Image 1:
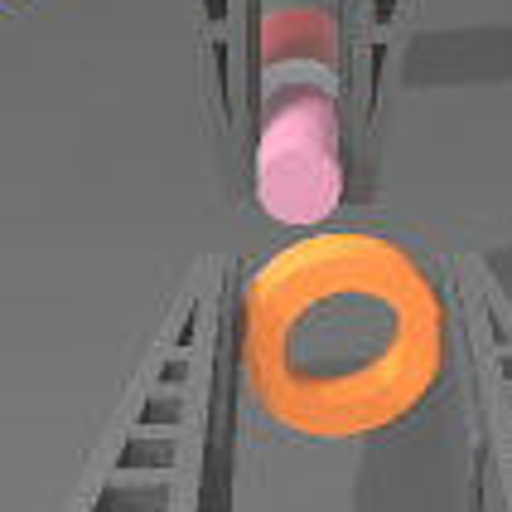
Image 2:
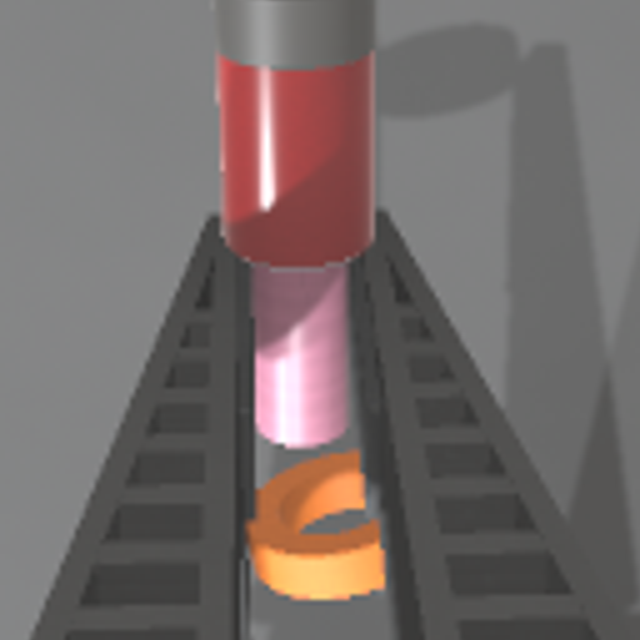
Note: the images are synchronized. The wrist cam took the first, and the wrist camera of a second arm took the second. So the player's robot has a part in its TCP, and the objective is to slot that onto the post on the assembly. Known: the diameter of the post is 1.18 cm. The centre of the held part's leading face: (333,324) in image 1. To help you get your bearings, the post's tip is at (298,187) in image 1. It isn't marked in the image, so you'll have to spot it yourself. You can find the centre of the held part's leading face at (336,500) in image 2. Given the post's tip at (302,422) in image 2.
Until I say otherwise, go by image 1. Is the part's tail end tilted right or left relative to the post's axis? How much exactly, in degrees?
11° right
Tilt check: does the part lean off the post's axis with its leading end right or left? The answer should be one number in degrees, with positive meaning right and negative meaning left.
-11
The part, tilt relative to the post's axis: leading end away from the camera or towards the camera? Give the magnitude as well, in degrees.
2° away
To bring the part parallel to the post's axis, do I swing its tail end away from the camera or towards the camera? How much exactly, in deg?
2° away
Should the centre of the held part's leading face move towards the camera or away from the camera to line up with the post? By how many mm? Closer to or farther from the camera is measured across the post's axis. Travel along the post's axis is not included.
11 mm towards
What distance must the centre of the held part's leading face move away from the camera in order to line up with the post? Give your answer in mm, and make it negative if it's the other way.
-11
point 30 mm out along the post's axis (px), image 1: (298,290)
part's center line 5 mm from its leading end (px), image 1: (341,341)
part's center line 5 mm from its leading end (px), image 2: (343,531)
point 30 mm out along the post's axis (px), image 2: (305,617)
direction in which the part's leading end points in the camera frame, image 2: [-0.20, -0.91, -0.36]
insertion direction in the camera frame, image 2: [-0.02, -0.92, -0.40]
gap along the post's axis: 19 mm
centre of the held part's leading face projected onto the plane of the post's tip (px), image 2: (335,379)
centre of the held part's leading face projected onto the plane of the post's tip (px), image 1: (331,257)
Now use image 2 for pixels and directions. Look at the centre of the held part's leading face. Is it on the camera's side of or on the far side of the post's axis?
far side
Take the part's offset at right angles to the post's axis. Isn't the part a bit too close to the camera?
No
